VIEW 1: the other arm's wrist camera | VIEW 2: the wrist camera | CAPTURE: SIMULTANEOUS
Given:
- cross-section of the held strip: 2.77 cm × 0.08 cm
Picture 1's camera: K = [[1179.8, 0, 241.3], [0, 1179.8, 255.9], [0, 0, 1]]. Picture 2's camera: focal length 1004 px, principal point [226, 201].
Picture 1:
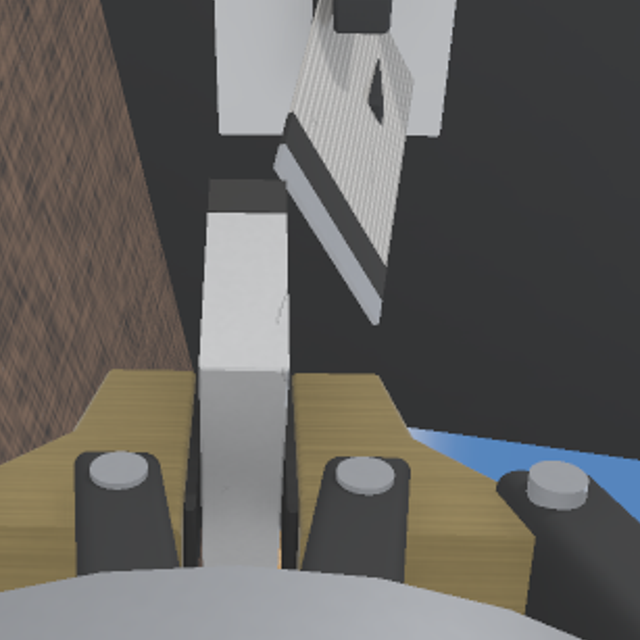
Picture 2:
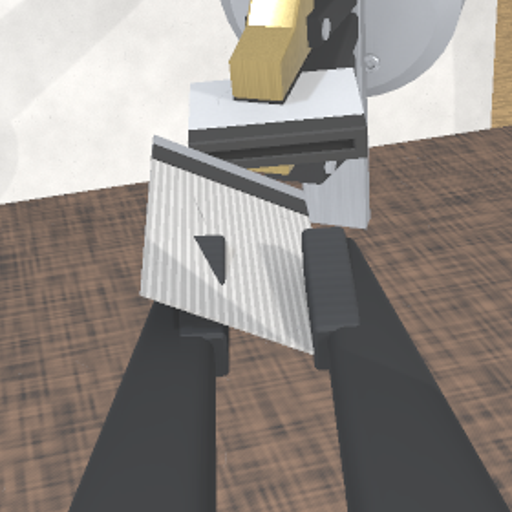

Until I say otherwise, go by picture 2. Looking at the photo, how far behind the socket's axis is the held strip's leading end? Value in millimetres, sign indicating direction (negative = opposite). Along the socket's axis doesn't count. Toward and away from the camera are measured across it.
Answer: -9.6
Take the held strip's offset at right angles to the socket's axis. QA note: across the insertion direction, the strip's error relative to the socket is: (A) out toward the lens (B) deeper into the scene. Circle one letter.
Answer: A
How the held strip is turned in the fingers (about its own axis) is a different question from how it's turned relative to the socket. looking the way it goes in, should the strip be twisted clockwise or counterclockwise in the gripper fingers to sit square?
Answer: counterclockwise
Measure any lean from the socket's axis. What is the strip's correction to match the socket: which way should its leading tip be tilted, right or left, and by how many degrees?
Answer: Right, 2.1 degrees
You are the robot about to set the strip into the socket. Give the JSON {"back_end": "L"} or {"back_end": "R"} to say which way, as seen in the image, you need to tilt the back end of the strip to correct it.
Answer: {"back_end": "L"}
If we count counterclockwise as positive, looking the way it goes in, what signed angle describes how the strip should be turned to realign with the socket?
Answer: 29.2°
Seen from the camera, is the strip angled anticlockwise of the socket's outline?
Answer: No
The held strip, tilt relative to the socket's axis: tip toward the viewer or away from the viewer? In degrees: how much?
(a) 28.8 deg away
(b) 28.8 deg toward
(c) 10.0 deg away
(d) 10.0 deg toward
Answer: c
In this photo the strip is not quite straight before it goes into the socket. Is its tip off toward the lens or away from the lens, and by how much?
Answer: Away from the lens, 10.0°
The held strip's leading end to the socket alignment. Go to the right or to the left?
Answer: right
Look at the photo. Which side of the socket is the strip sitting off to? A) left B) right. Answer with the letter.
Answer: A
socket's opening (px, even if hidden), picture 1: [245, 304]
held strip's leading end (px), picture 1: [328, 250]
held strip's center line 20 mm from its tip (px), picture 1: [349, 144]
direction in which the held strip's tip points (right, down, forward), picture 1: [-0.19, 0.70, -0.69]
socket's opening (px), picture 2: [278, 151]
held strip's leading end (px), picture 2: [228, 164]
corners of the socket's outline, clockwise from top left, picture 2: [202, 153], [354, 139], [354, 149], [203, 163]
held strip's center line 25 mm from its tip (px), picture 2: [235, 231]
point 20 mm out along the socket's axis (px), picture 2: [284, 213]
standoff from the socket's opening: 18.0 mm
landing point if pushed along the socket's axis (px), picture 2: [227, 111]
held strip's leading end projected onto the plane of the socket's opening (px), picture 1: [335, 362]
